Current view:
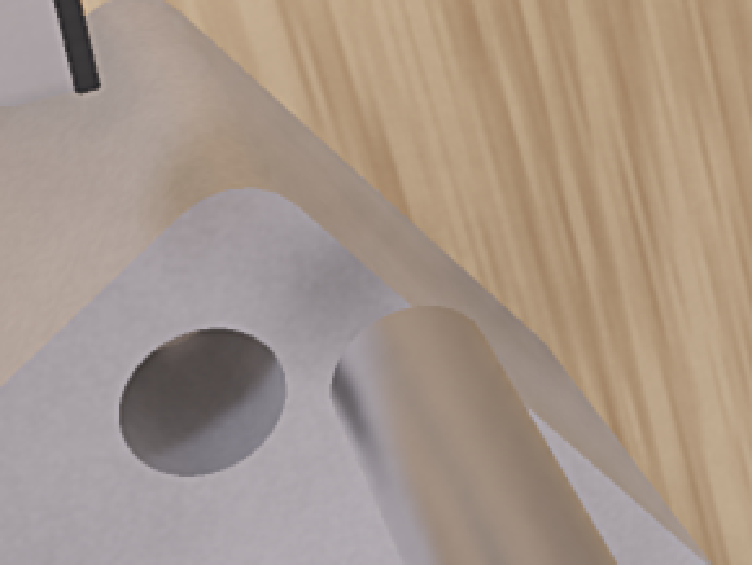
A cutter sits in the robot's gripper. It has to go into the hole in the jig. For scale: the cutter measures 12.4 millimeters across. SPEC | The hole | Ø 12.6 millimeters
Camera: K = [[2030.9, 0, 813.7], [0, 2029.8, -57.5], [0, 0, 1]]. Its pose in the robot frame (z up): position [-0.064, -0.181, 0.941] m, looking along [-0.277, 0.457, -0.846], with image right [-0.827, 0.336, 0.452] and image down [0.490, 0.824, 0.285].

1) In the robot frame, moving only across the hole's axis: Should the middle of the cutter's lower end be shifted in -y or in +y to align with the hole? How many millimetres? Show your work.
Move right ≈ -14.4 mm, along [-1.00, 0.07, 0.00]
Move away from the camera ≈ -1.3 mm, along [0.07, 1.00, 0.00]
y: -14.4 × 0.07 + -1.3 × 1.0 = -2.3 mm
Final answer: -y, 2.3 mm
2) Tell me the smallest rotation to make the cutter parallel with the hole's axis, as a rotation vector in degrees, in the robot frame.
[5, -2, 0]
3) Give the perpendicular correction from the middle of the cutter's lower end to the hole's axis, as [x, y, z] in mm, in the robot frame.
[14.3, -2.3, 0.0]
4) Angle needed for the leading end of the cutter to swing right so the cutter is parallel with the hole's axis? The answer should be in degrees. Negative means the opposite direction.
-2
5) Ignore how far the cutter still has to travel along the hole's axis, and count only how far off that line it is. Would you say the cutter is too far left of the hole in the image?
No
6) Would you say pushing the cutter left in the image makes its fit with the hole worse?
No
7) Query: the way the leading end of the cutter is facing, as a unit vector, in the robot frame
[-0.04, -0.08, -1.00]
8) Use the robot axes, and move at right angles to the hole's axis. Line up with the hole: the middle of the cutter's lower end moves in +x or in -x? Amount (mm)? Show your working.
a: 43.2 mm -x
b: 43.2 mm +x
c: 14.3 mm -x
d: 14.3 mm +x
Move right ≈ -14.4 mm, along [-1.00, 0.07, 0.00]
Move away from the camera ≈ -1.3 mm, along [0.07, 1.00, 0.00]
x: -14.4 × -1.0 + -1.3 × 0.07 = 14.3 mm
Final answer: d
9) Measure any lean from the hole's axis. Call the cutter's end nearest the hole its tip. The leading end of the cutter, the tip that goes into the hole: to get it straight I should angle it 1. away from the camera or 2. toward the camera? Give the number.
1
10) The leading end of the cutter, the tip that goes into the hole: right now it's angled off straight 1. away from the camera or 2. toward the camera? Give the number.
2
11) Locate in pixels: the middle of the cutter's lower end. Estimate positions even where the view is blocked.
(407, 367)
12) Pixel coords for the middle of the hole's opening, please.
(204, 402)
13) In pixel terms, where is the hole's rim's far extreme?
(237, 463)
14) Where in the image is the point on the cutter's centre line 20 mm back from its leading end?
(488, 525)
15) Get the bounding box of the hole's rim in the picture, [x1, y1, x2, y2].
[119, 328, 286, 476]
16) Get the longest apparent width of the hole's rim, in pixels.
174 px
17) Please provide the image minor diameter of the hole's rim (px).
140 px
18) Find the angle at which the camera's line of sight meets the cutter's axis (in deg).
37°
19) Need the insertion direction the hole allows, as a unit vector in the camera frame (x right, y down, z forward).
[-0.45, -0.28, 0.85]
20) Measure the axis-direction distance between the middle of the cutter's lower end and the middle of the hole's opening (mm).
7.5 mm
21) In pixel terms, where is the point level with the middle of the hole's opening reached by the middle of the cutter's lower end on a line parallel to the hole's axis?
(380, 324)
